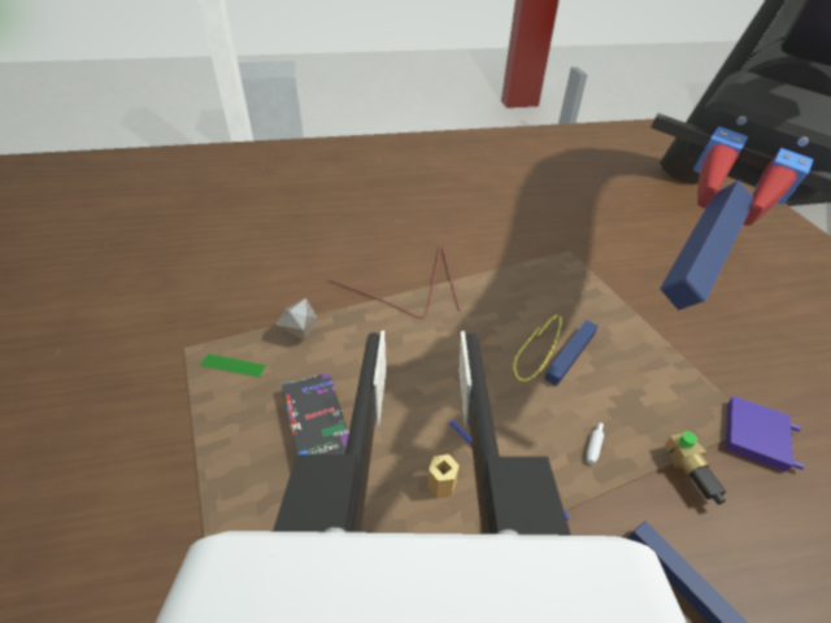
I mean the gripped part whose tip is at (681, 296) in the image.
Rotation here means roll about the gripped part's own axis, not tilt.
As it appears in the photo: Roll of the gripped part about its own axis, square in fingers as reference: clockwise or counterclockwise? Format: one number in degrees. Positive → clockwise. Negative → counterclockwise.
29
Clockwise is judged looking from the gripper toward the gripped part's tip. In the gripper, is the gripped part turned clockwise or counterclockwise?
counterclockwise
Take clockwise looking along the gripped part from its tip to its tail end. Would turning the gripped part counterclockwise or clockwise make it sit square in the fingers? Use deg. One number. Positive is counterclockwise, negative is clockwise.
29
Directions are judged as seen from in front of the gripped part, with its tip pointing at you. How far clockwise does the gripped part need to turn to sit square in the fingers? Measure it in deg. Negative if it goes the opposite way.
-29
